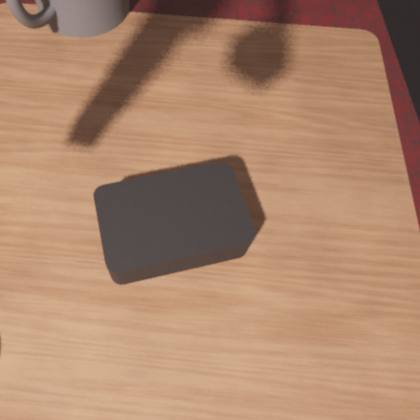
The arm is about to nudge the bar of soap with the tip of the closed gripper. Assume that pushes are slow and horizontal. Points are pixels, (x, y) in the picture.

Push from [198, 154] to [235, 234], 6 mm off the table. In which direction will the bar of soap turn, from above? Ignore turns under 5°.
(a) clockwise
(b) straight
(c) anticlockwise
a

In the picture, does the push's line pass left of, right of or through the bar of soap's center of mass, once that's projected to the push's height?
Right of it

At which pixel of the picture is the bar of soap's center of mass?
[172, 221]
